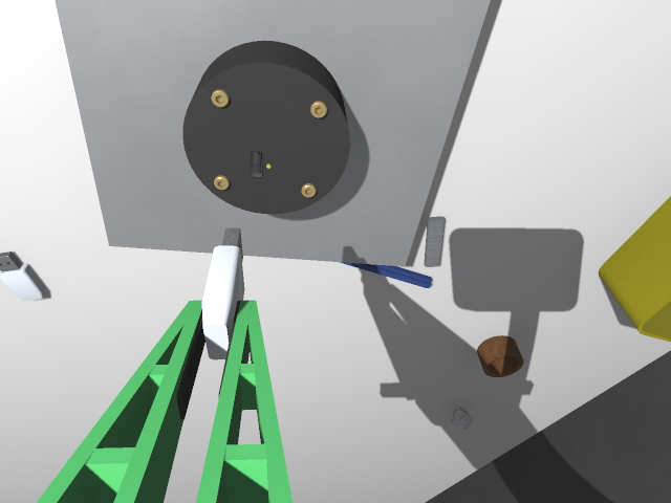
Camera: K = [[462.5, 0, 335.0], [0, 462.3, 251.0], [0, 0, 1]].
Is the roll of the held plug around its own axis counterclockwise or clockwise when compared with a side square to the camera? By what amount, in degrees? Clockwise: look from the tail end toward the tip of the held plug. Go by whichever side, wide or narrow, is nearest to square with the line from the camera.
Counterclockwise, 12.1 degrees

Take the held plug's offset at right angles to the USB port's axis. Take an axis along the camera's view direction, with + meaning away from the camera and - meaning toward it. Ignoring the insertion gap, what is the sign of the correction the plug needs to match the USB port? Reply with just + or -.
+

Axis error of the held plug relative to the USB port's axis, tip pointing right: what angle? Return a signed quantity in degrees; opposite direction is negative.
0.0
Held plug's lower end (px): [234, 242]
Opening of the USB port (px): [256, 164]
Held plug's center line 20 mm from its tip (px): [226, 288]
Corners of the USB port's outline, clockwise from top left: [251, 151], [262, 152], [261, 177], [250, 176]
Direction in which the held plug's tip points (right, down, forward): [-0.06, -0.65, 0.76]
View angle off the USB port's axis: 30.2 degrees
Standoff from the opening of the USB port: 70.8 mm
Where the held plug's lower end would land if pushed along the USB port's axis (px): [252, 138]
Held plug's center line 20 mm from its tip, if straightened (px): [226, 288]
